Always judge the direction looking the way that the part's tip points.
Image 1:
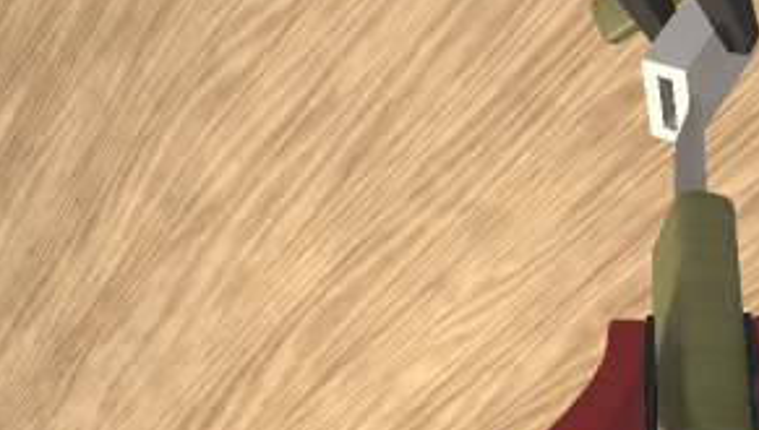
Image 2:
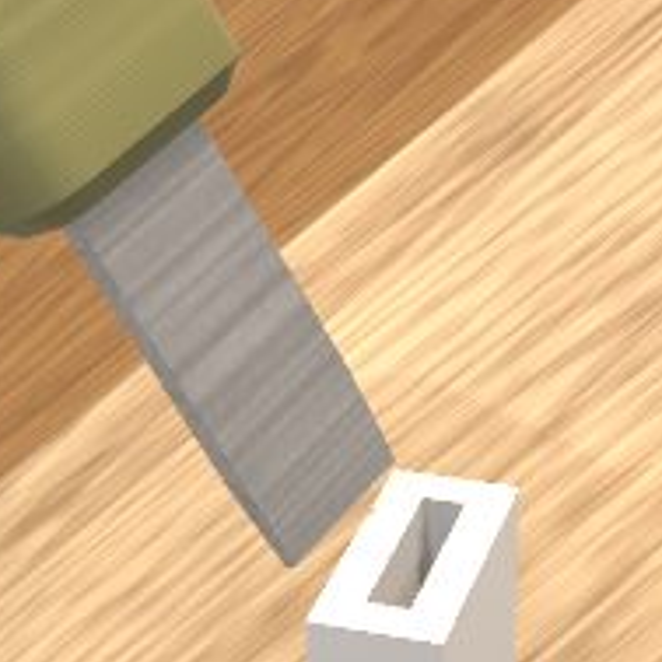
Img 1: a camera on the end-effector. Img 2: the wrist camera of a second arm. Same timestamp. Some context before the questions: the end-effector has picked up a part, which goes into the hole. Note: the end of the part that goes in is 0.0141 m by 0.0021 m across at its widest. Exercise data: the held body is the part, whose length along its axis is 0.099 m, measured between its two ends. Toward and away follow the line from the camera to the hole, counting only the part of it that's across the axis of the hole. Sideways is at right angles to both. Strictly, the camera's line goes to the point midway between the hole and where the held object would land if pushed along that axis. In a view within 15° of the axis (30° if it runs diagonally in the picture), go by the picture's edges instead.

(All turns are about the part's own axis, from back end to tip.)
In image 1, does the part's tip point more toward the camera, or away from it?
away
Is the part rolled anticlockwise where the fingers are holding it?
no
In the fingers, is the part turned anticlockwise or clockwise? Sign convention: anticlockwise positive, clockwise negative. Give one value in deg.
-18
